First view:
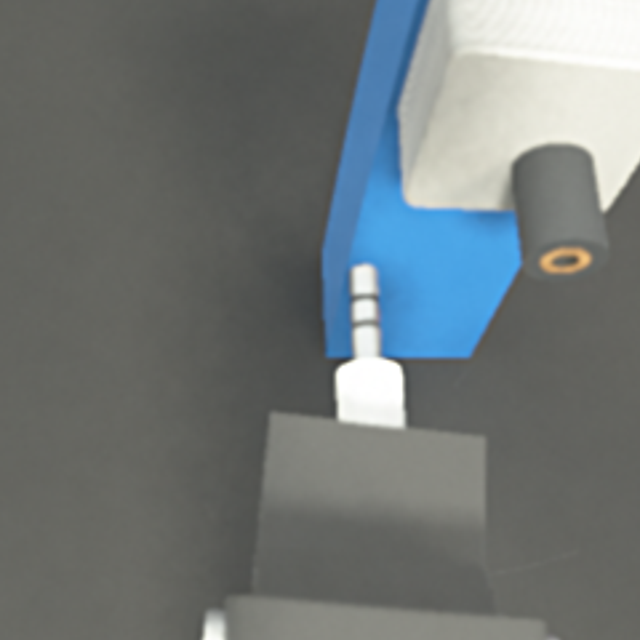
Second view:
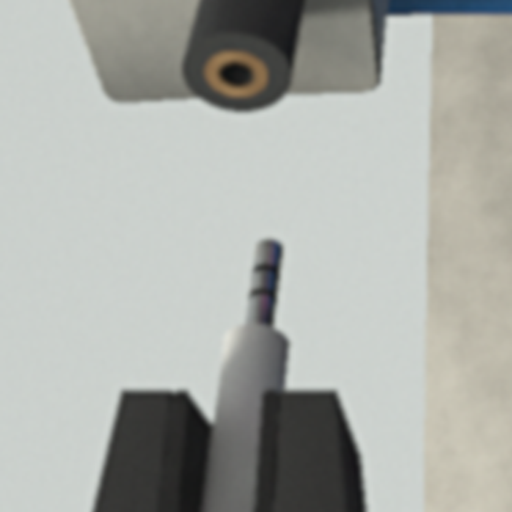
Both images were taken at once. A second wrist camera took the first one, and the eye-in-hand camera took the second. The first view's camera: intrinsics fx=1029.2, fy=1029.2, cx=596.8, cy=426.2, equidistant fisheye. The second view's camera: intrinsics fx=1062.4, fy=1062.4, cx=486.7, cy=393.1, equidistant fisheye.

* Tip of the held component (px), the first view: [363, 268]
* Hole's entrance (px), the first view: [565, 260]
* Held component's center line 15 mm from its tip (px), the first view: [369, 381]
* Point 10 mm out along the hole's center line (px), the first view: [574, 329]
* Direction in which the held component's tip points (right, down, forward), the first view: [-0.13, -0.94, 0.30]
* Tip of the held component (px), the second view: [270, 243]
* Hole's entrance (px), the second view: [236, 74]
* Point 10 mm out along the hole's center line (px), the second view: [221, 145]
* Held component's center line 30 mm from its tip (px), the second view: [242, 467]
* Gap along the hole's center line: 2.1 mm
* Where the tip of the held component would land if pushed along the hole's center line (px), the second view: [272, 230]
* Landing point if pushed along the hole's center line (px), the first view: [362, 253]
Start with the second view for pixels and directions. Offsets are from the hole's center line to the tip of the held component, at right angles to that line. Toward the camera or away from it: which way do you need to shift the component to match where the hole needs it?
Toward
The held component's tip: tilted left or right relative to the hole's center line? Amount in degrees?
0°
